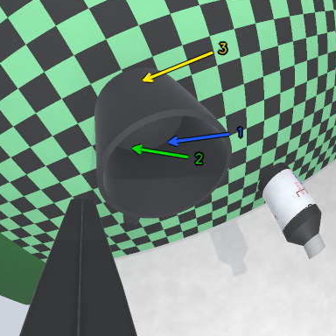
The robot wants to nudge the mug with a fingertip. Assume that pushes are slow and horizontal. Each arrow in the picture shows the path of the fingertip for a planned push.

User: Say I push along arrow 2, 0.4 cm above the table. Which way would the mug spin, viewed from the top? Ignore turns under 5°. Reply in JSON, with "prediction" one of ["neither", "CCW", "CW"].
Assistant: {"prediction": "CW"}
